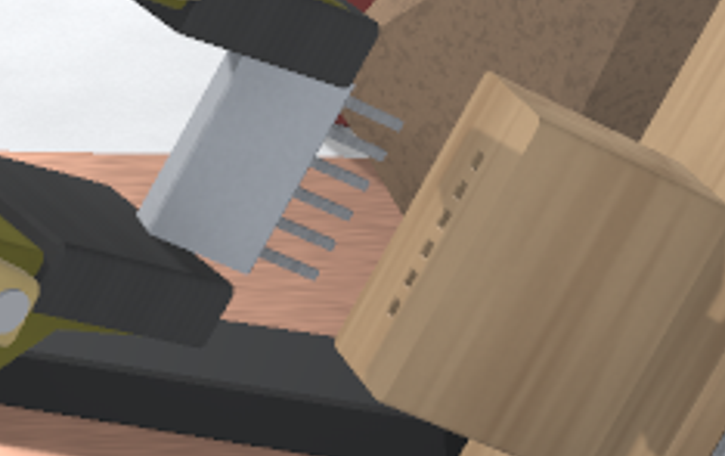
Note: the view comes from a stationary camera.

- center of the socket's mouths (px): (434, 234)
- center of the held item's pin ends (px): (357, 200)
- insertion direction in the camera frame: [0.77, 0.37, 0.52]
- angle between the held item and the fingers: 25 deg
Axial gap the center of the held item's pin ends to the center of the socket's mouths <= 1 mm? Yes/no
no
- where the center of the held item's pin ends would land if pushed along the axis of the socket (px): (435, 235)
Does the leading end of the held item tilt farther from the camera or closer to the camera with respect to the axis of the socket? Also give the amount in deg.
0 deg
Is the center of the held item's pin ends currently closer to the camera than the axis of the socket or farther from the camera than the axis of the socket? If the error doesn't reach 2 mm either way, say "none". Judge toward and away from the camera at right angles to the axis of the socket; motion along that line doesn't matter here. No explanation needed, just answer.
none
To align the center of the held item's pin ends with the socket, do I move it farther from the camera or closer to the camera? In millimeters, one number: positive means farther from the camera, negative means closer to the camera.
0.3
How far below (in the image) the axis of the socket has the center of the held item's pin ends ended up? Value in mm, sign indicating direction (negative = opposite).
0.0
